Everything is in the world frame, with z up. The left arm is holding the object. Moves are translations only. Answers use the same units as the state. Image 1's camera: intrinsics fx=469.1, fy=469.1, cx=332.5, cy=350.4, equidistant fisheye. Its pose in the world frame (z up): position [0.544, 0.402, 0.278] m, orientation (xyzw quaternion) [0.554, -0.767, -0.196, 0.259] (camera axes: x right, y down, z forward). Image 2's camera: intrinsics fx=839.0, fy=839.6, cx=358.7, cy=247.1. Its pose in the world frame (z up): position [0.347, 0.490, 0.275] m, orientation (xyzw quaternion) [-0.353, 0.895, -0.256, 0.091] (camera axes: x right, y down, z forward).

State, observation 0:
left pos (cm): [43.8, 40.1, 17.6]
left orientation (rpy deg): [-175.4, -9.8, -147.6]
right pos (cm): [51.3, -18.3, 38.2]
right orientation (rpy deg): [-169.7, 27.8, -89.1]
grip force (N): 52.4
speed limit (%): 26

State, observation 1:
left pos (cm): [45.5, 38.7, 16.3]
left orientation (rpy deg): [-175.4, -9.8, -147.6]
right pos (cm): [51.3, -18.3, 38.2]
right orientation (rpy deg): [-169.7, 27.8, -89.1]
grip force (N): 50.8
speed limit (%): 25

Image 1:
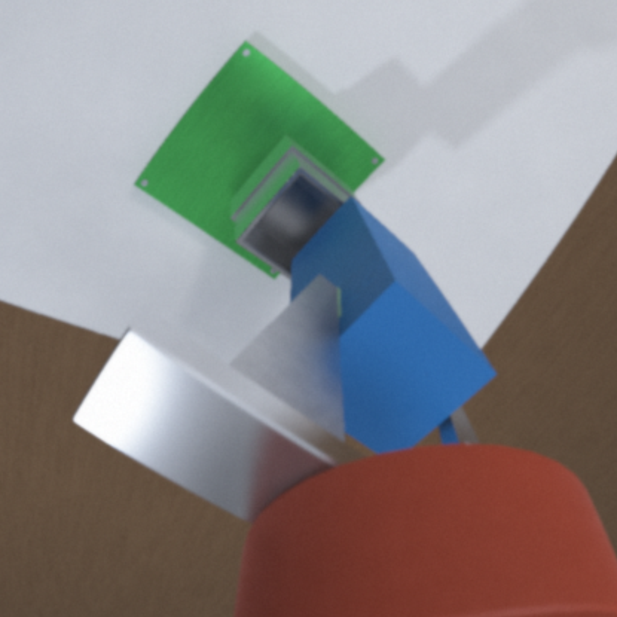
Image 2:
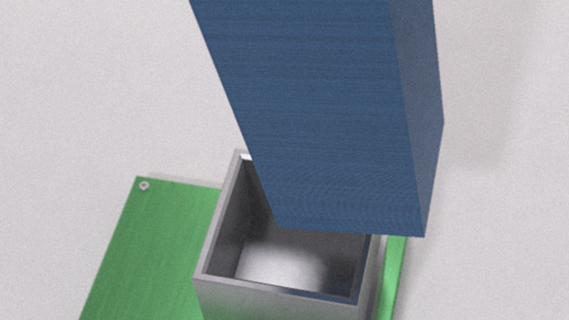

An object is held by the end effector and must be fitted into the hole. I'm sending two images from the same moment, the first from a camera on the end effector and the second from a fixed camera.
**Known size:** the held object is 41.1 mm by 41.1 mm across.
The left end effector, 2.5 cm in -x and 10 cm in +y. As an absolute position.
[43.0, 48.7, 16.3]
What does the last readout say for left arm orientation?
[-175.4, -9.8, -147.6]
